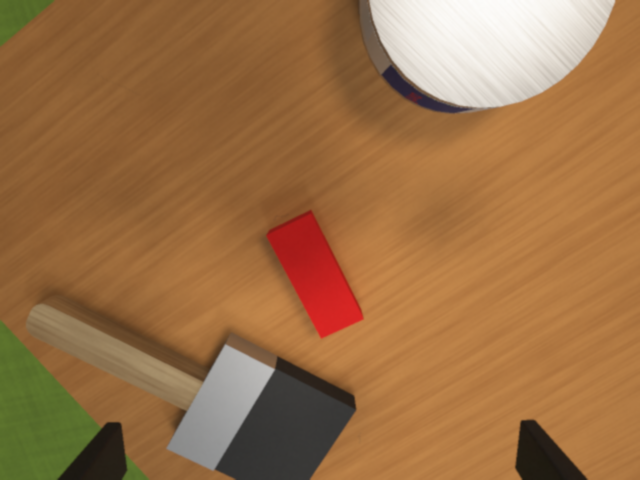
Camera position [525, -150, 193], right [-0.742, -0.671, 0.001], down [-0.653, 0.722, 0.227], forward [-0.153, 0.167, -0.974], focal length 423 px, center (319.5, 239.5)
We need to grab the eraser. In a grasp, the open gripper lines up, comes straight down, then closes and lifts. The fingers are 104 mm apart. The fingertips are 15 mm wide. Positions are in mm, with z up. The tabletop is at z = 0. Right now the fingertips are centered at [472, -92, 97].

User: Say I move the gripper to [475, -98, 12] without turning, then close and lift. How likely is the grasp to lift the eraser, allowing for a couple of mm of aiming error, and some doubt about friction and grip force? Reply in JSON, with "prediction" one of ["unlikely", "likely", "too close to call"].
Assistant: {"prediction": "too close to call"}

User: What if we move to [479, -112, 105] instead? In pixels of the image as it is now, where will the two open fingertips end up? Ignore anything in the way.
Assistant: [134, 400] and [577, 398]

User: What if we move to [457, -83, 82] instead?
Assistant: [166, 461] and [506, 459]

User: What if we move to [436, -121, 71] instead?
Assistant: [304, 398] and [624, 397]

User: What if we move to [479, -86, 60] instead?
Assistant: [145, 369] and [443, 368]

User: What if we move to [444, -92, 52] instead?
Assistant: [238, 407] and [513, 405]
